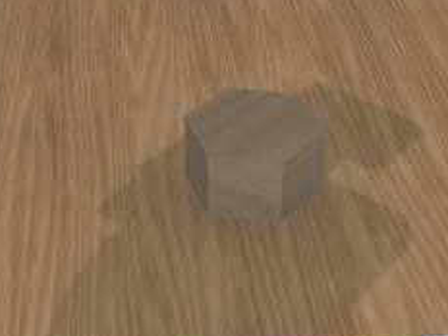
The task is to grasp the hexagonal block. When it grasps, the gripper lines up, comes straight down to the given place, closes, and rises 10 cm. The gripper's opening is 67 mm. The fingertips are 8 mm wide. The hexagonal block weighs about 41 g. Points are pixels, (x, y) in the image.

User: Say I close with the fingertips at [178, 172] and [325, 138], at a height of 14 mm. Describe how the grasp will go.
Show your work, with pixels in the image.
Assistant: Way in: clear.
The fingers overlap it by 16 mm from their tips.
Width at the pads: 51 mm
Once gripped, the pads press on it head-on.
Weight: about 41 g
Center of mass: [254, 152], 1 mm horizontally from the middle of where it's gripped
The pads can hold that.
Answer: It's held firmly, and lifts cleanly.
